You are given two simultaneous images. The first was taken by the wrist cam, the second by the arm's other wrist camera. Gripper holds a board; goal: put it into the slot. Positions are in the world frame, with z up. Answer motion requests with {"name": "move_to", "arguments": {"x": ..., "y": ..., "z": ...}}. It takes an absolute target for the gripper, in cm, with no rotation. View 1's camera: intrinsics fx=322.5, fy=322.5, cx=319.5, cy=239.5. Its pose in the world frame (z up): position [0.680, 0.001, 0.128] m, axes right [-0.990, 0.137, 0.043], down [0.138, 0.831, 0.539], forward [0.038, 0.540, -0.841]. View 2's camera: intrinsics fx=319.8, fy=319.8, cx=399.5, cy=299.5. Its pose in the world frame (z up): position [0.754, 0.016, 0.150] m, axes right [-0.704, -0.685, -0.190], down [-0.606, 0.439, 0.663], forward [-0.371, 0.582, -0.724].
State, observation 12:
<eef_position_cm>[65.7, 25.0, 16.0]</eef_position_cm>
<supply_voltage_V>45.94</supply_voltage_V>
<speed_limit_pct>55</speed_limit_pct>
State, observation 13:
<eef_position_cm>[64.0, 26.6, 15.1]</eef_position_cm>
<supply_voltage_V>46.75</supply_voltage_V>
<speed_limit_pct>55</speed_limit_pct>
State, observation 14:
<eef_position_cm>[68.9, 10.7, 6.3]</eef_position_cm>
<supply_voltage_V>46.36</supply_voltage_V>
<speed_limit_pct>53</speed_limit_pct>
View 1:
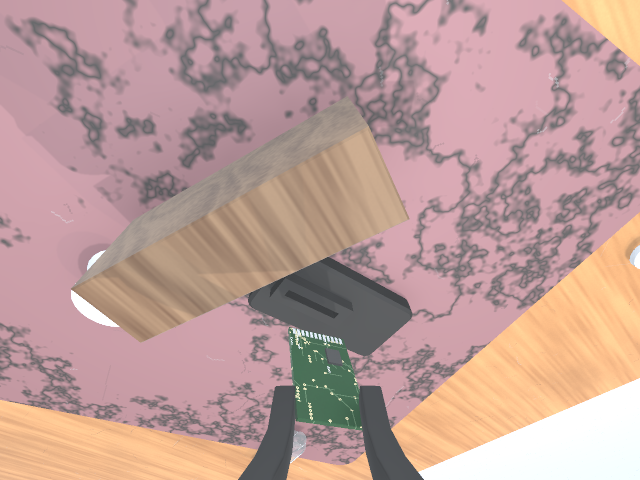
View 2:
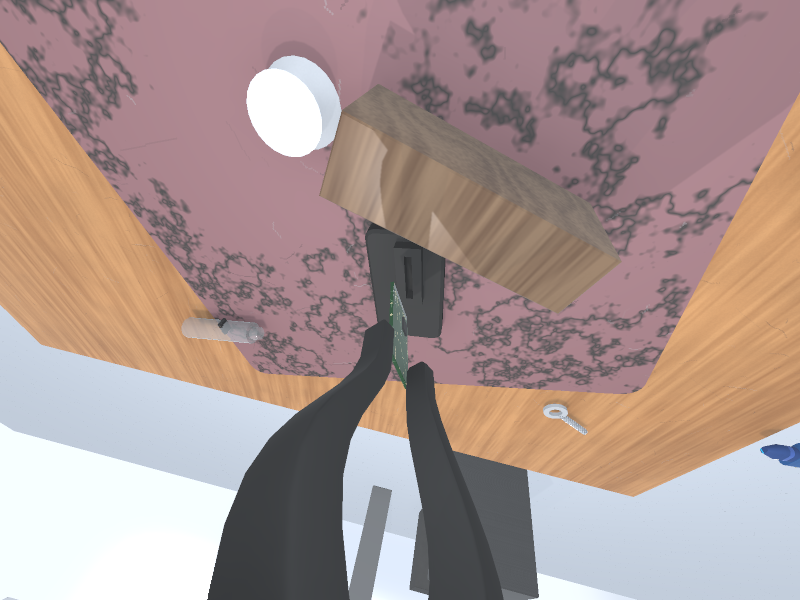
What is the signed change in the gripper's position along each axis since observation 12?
[3.2, -14.3, -9.7]
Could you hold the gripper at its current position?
{"name": "move_to", "arguments": {"x": 68.9, "y": 10.7, "z": 6.3}}
